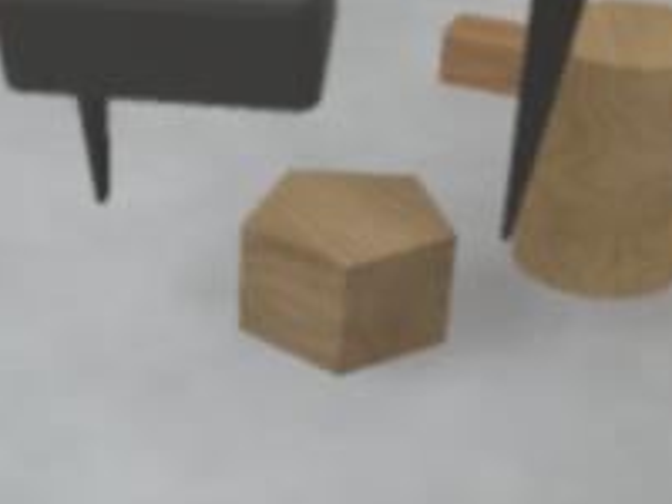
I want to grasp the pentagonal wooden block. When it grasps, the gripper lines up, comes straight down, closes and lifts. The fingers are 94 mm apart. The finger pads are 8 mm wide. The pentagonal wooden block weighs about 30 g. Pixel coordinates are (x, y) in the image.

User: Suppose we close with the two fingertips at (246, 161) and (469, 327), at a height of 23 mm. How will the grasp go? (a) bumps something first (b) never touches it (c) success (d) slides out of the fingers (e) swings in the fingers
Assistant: c
